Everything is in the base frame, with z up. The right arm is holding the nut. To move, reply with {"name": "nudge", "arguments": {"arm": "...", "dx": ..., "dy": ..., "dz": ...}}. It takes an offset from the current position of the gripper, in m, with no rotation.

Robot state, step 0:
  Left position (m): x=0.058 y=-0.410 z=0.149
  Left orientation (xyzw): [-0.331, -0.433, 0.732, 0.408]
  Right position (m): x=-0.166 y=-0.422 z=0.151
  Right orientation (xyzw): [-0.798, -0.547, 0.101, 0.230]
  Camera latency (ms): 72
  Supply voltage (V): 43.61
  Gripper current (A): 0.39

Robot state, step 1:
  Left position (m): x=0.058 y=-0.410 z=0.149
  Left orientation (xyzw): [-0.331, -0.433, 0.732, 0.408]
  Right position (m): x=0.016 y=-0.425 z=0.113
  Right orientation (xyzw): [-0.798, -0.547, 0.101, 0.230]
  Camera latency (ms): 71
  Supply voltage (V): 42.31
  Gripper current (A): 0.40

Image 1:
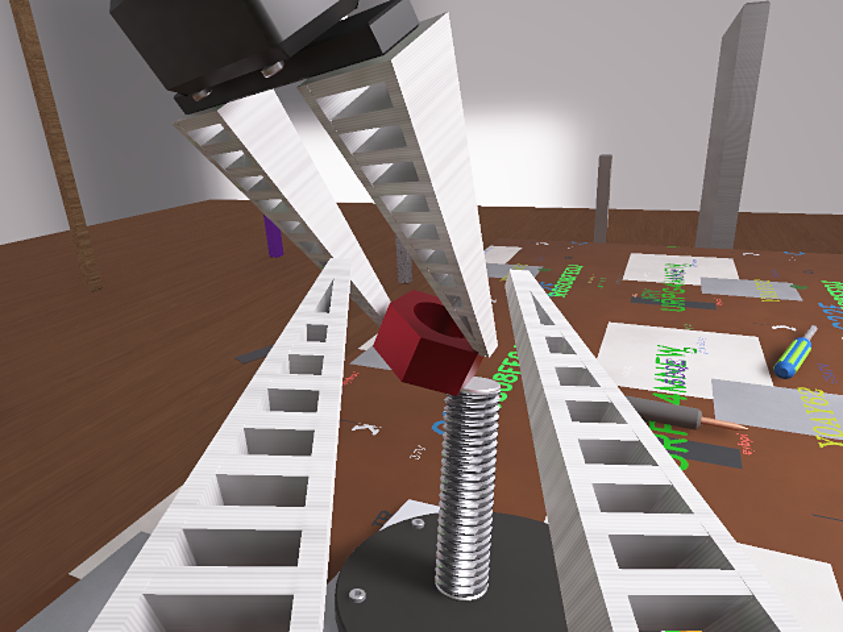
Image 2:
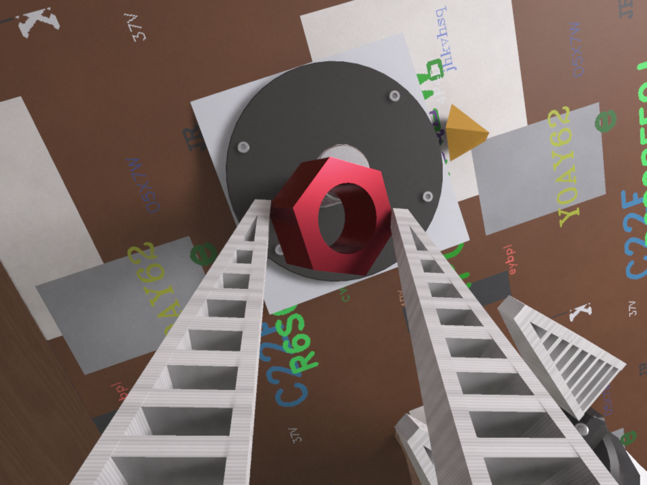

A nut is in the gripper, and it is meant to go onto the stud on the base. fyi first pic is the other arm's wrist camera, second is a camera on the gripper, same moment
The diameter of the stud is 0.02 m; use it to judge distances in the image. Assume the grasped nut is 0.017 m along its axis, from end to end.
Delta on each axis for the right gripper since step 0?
x=0.182 y=-0.003 z=-0.038
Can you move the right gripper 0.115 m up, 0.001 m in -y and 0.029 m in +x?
{"name": "nudge", "arguments": {"arm": "right", "dx": 0.029, "dy": -0.001, "dz": 0.115}}
